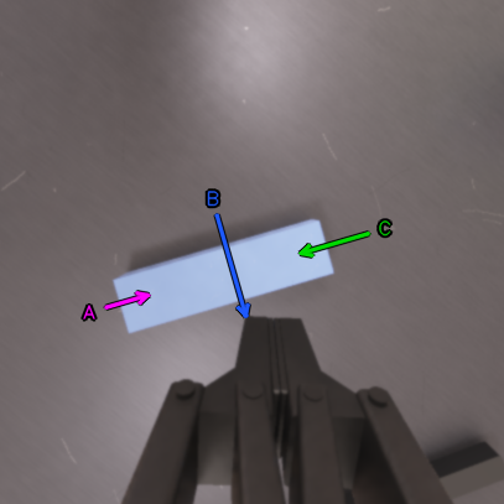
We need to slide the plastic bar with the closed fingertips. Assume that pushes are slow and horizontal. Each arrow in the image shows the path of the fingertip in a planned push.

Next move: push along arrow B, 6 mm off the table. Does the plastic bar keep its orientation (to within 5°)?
No
